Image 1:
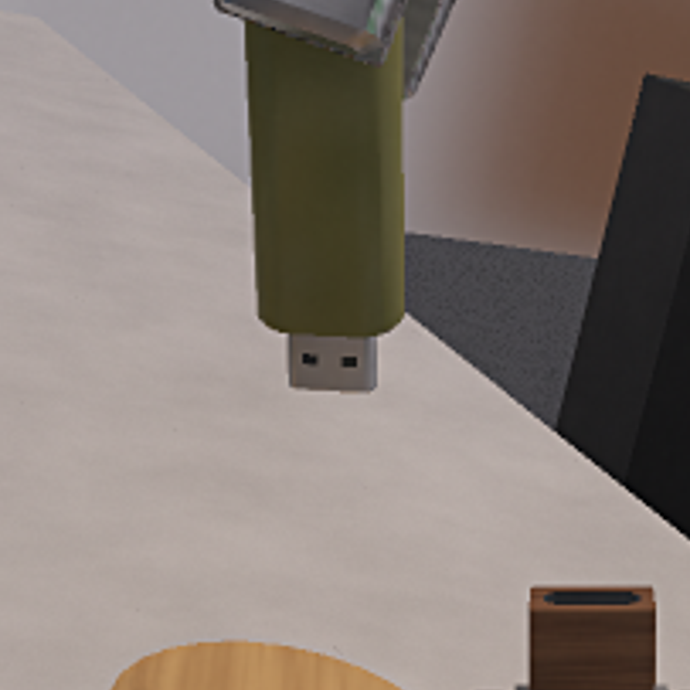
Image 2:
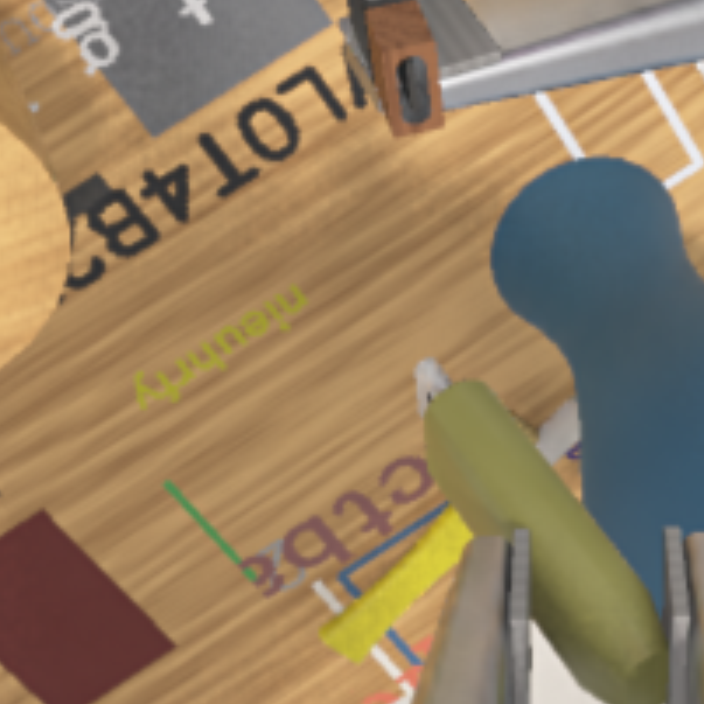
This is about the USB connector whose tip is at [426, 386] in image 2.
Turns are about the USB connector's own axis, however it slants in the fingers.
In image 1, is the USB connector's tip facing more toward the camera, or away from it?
Away
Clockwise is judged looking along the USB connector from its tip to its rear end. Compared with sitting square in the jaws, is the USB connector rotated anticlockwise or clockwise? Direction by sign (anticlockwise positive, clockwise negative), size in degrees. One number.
0
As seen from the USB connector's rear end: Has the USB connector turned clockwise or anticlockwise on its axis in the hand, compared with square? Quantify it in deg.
0°
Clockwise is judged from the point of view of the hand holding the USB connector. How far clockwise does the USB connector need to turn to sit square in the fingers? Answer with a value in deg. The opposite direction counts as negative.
0
